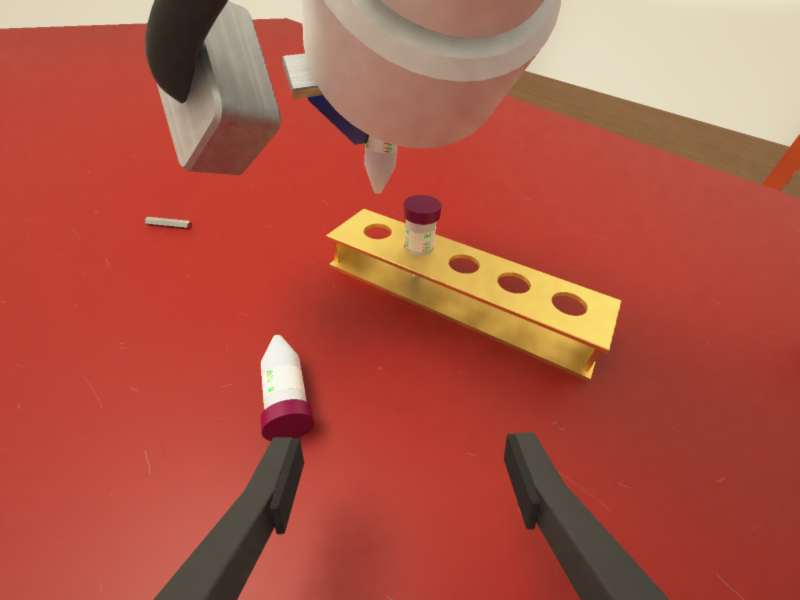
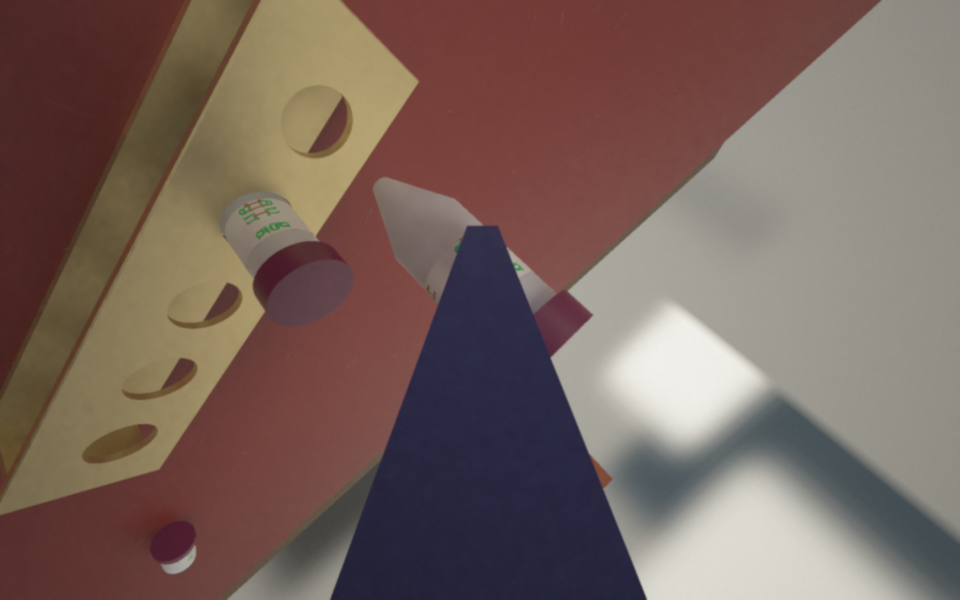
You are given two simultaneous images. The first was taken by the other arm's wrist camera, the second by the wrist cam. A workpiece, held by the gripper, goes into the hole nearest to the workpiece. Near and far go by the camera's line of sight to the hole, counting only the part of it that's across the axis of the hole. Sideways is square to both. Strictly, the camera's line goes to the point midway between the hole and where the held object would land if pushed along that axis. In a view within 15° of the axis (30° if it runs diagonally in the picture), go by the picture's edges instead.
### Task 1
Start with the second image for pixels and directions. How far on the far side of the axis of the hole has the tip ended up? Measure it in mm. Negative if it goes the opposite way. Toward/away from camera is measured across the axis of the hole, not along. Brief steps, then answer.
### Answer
The second image: tip at (381, 185), hole at (319, 124)
The first image: tip at (377, 192), hole at (377, 231)
Let g be the gap along the axis, d the offset away from the second image's camera, and s the offset to the right in the second image
s ≈ 0.2 mm
In the second image it looks 16.9 mm out along the axis: 0.6 g + 0.8 d = 16.9
In the first image it looks 23.6 mm out along the axis: 0.84 g + 0.37 d + 0.4 s = 23.6
Solving: g = 27.9 mm, d = 0.2 mm
Answer: +0.2
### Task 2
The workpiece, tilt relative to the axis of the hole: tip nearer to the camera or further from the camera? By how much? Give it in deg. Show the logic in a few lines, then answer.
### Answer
If it were straight, the workpiece would be seen about 48° from end-on
It's seen about 54° from end-on
Its back end leans 54 - 48 = 6° further from the camera, so its tip points nearer to the camera
Answer: 6° nearer
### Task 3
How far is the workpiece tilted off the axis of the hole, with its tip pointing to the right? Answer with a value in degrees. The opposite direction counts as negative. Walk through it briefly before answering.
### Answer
Tip at (381, 185)
50 mm back along its center line: (539, 342)
If it were straight, that would be at (535, 341)
The difference has a component of 2.1 px to the right
At about 5.29 px/mm, that's 2.1 / 5.29 = 0.4 mm
Its back end leans asin(0.4 / 50) = 0° that way
Answer: 0
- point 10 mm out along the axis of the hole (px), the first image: (377, 218)
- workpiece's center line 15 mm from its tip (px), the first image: (379, 167)
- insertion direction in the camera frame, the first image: [-0.04, 0.73, 0.68]
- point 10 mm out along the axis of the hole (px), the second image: (339, 144)
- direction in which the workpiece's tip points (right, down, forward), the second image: [-0.69, -0.69, 0.24]
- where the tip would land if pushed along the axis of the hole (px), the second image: (319, 124)
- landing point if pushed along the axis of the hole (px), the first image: (377, 231)
